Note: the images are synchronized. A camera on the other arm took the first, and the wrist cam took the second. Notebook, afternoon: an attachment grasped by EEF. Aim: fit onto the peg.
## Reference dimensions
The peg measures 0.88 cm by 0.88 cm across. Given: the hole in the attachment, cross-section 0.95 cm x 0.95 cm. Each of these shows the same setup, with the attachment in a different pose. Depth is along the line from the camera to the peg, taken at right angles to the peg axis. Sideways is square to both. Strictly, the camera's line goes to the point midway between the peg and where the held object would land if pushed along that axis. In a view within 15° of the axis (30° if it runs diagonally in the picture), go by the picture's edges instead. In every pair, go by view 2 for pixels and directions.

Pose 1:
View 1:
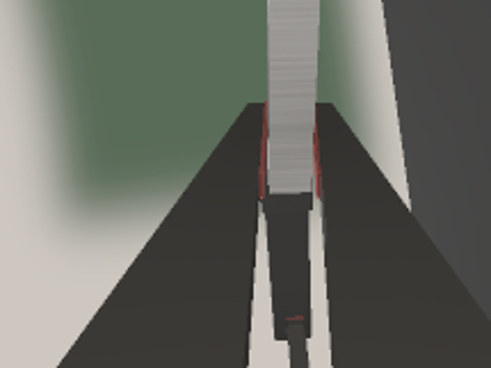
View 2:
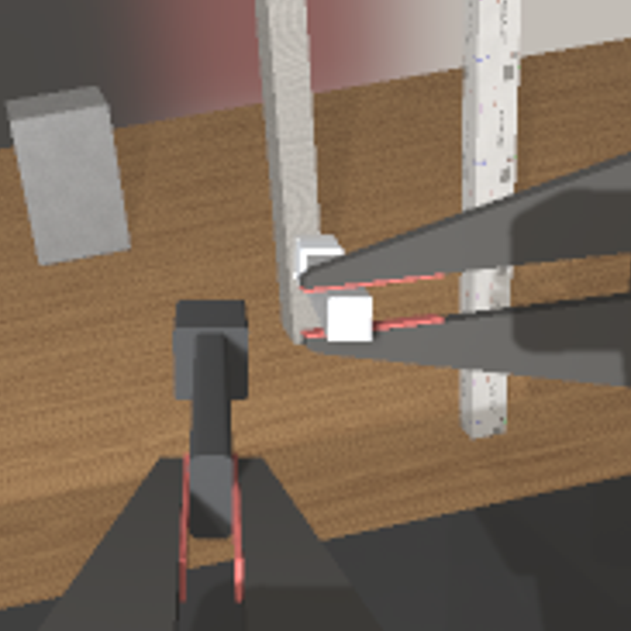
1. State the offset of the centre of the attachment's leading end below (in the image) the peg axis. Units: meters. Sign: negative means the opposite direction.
0.0007
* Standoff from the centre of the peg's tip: 0.0098 m

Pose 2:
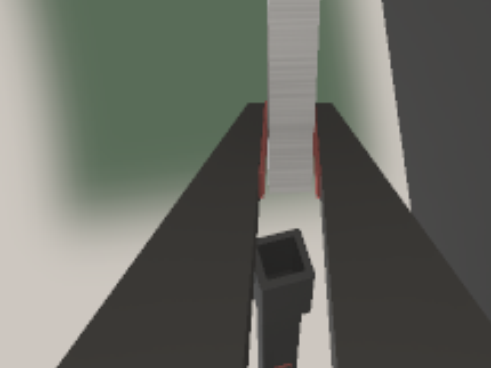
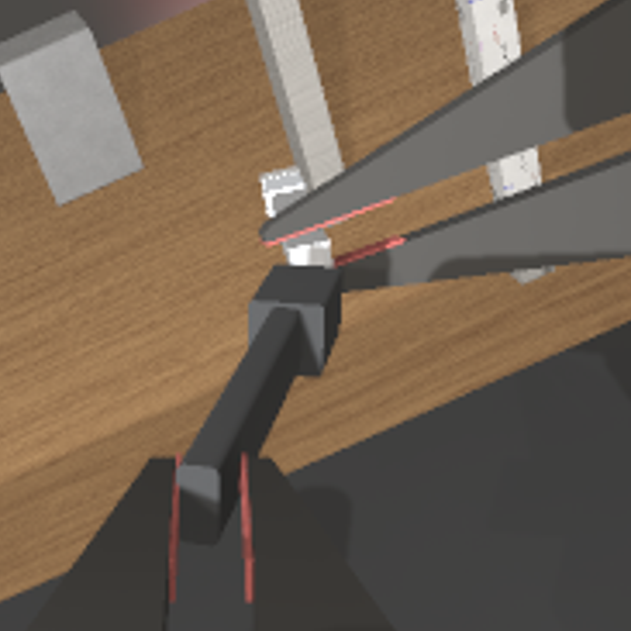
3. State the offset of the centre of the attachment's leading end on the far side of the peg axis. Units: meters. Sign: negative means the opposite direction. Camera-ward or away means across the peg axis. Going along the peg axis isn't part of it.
-0.0019
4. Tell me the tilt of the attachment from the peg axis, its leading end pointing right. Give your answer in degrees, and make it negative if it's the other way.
16
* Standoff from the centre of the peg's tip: 0.0288 m

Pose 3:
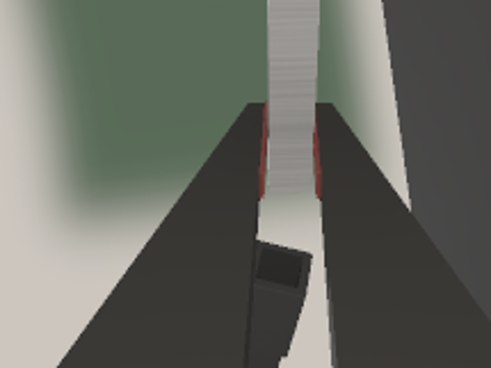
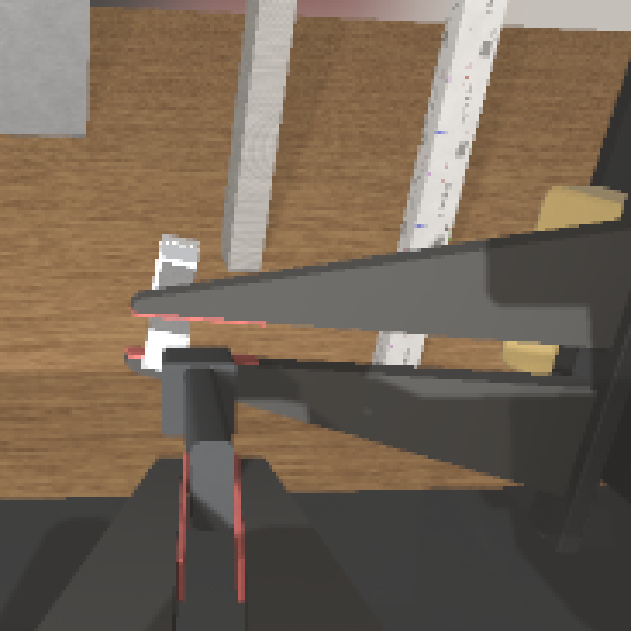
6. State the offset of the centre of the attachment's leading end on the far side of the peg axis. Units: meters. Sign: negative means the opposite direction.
-0.0013
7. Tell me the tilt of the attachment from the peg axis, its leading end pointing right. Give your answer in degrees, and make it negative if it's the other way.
-1
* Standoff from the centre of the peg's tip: 0.0202 m

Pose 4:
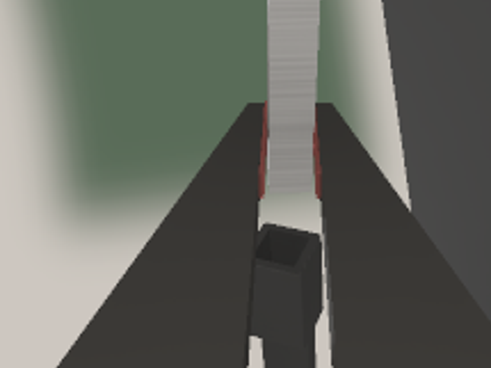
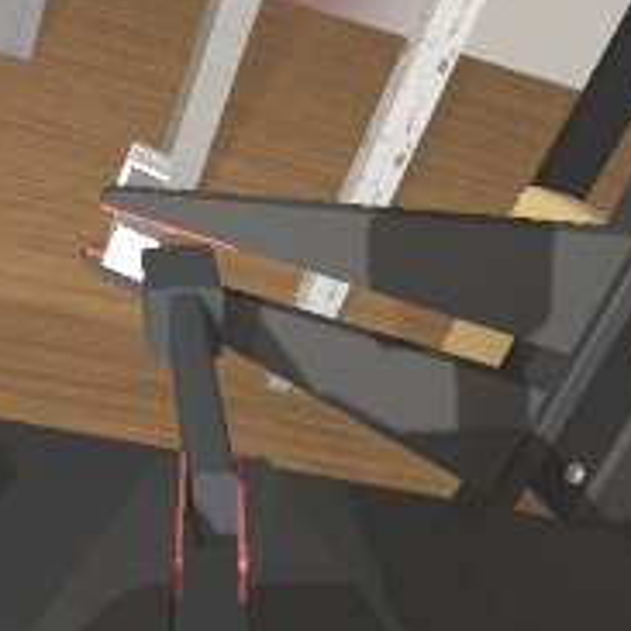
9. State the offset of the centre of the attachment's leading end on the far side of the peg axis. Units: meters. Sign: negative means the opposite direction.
0.0010
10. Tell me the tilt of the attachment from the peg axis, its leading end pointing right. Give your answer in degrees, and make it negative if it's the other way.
-4
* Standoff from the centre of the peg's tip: 0.0107 m

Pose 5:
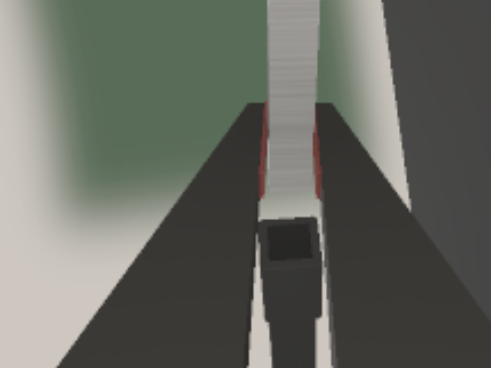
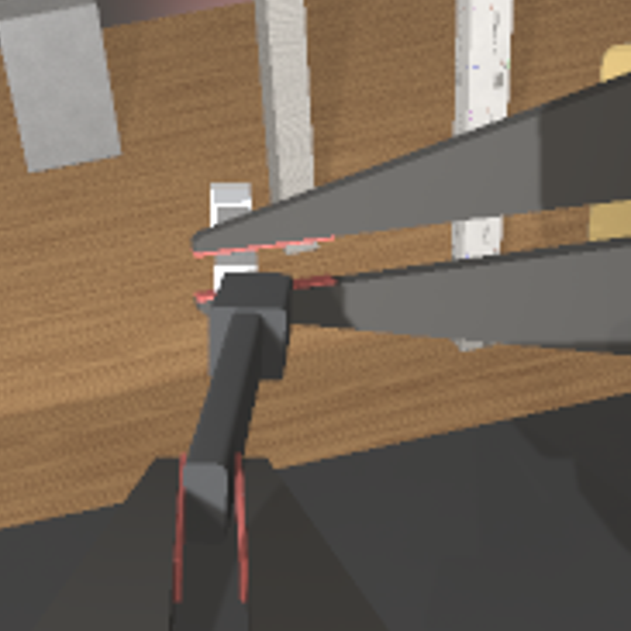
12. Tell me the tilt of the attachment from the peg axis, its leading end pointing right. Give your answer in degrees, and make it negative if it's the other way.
7
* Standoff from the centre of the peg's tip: 0.0153 m
